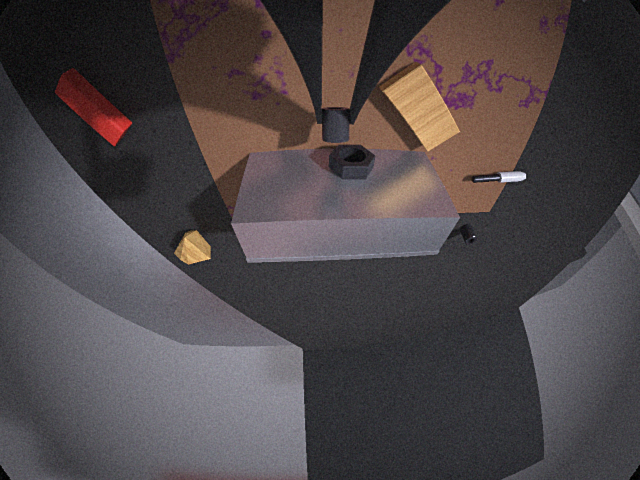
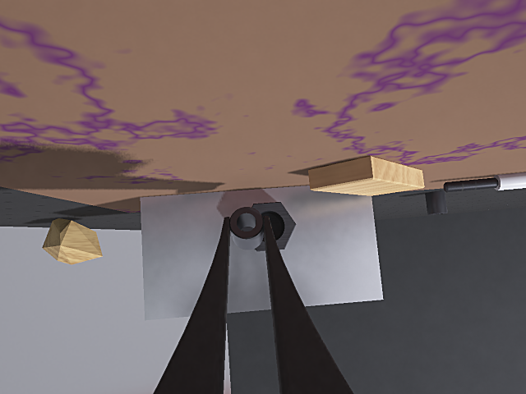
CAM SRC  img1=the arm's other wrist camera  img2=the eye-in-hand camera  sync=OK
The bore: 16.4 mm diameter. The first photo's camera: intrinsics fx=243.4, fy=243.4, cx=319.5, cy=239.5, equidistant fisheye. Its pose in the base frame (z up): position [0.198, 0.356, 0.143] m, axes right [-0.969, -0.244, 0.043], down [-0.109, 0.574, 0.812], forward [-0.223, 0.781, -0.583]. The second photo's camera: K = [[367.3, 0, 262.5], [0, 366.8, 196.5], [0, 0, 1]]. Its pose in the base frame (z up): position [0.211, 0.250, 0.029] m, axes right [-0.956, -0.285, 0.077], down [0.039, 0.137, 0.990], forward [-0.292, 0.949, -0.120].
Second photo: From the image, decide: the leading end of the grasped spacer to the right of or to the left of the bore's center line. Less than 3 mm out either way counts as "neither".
left
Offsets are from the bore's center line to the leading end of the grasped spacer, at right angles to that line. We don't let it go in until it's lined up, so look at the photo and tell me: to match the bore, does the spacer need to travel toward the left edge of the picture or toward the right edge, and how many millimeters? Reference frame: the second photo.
Toward the right edge, 11 mm
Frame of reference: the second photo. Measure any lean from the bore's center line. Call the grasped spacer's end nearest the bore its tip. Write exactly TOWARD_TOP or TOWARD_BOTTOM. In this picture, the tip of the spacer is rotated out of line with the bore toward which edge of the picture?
TOWARD_BOTTOM
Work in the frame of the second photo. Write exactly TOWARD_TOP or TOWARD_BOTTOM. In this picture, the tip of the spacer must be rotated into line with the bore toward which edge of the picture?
TOWARD_TOP
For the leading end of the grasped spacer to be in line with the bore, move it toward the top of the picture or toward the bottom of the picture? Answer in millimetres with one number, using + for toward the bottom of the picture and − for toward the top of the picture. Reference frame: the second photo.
-5
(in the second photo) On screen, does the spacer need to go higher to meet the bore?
Yes
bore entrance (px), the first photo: [352, 154]
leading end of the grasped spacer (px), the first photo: [335, 139]
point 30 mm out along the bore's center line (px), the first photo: [357, 109]
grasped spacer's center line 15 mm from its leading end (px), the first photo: [335, 113]
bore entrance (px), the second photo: [268, 226]
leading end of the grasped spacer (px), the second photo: [248, 234]
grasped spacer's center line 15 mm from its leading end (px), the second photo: [246, 224]
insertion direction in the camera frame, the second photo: [-0.04, 0.12, 0.99]
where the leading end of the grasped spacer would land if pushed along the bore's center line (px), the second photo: [247, 235]
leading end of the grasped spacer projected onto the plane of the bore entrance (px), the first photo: [334, 158]
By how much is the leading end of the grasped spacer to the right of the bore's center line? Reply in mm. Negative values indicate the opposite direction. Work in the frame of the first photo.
-10
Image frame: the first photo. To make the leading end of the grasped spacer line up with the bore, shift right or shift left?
right
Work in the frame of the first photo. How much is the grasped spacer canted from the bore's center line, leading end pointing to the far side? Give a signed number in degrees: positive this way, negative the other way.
-16
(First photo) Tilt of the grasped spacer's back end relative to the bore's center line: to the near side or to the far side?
far side
